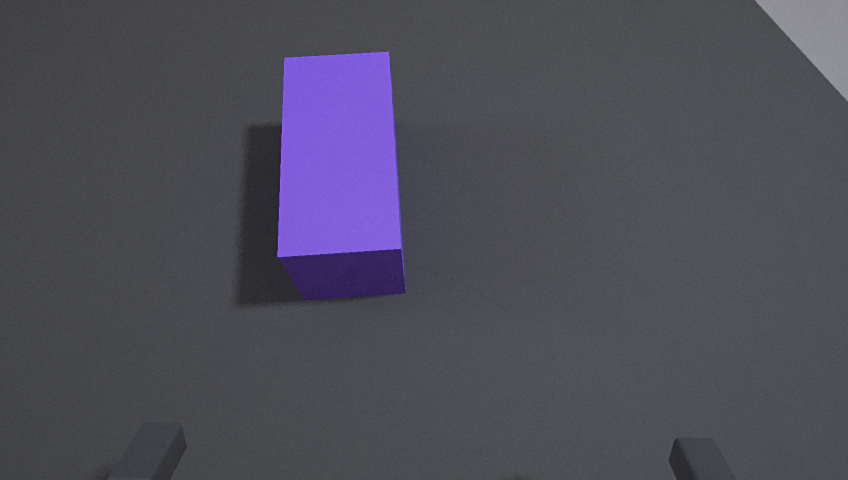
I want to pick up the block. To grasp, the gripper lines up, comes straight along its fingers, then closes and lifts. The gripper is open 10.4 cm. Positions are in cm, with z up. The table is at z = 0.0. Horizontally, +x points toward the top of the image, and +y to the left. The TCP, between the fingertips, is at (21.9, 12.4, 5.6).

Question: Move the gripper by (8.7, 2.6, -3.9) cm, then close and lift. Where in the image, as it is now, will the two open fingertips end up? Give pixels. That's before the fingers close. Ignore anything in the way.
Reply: (198, 176) and (503, 183)

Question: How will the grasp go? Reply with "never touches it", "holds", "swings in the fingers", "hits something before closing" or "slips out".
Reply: holds

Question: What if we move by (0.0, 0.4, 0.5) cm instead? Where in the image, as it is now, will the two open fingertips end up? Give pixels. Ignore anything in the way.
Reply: (159, 433) and (662, 447)

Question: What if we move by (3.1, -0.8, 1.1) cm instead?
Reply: (226, 282) and (702, 294)
